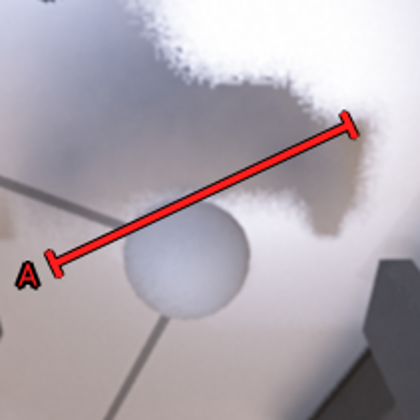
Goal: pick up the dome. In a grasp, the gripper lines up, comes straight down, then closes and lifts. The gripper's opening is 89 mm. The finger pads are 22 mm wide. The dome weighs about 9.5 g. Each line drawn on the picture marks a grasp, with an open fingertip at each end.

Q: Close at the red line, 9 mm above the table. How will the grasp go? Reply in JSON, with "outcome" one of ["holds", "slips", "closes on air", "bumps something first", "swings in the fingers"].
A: {"outcome": "slips"}
